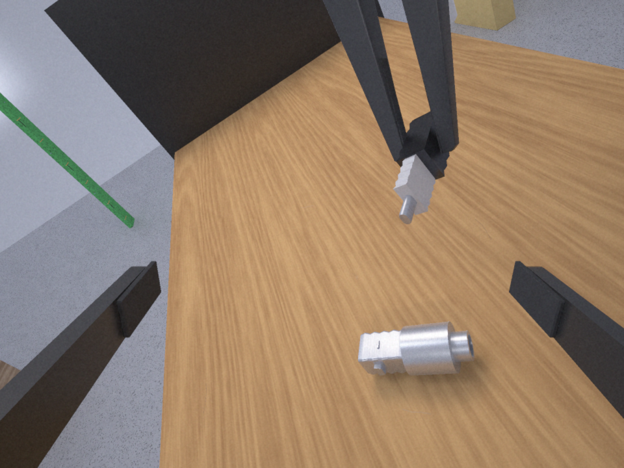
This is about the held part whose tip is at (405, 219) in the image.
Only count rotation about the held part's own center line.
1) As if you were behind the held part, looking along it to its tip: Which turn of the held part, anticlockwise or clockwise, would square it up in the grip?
Anticlockwise
